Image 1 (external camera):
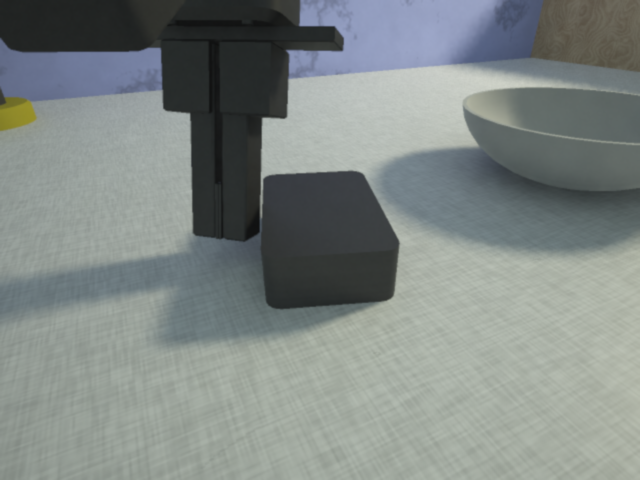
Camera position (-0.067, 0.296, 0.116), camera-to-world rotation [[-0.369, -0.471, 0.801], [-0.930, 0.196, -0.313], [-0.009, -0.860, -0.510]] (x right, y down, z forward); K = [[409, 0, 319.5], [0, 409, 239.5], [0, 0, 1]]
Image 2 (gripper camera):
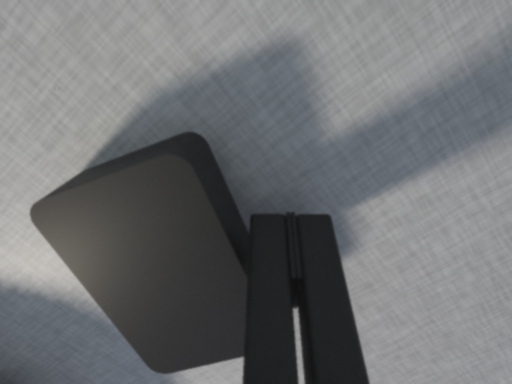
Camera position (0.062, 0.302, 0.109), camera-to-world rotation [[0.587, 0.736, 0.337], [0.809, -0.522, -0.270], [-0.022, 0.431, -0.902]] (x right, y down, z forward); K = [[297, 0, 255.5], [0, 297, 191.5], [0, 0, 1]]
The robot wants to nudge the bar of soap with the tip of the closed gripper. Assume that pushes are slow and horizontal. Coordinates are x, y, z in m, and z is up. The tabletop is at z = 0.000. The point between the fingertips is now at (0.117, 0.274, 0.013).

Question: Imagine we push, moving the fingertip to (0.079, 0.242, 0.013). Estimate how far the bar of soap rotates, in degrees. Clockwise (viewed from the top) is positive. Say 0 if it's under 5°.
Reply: -34

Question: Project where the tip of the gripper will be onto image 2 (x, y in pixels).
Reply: (158, 199)

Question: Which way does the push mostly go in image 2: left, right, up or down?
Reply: left

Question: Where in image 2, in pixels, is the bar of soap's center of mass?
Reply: (176, 262)

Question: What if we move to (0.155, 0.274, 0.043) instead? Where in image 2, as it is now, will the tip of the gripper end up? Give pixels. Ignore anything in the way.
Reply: (359, 357)

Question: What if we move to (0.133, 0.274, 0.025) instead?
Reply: (315, 276)

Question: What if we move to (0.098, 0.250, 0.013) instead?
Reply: (207, 224)

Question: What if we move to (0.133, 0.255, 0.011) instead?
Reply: (270, 273)
